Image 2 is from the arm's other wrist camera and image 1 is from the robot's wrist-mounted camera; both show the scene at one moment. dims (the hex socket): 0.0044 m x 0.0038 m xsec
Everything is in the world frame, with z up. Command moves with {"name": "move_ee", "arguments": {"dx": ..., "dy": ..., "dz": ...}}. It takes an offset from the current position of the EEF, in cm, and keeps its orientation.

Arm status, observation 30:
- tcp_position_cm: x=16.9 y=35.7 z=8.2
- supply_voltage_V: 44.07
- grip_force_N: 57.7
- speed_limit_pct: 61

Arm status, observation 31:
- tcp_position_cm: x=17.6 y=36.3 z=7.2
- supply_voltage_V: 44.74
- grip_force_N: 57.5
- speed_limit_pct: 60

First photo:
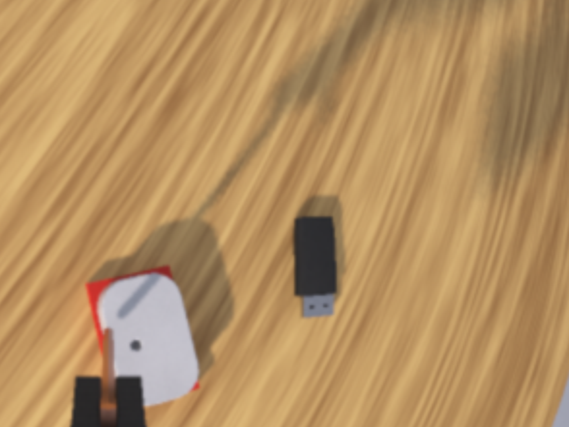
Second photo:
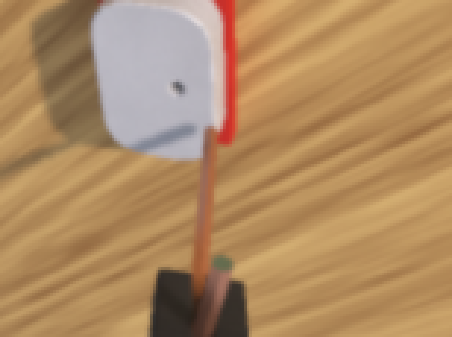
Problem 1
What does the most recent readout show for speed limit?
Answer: 60%

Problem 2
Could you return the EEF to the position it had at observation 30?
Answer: {"name": "move_ee", "arguments": {"dx": -0.7, "dy": -0.6, "dz": 1.0}}

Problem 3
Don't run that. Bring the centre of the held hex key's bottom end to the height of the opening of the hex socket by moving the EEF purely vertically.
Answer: {"name": "move_ee", "arguments": {"dx": 0.0, "dy": 0.0, "dz": -0.4}}
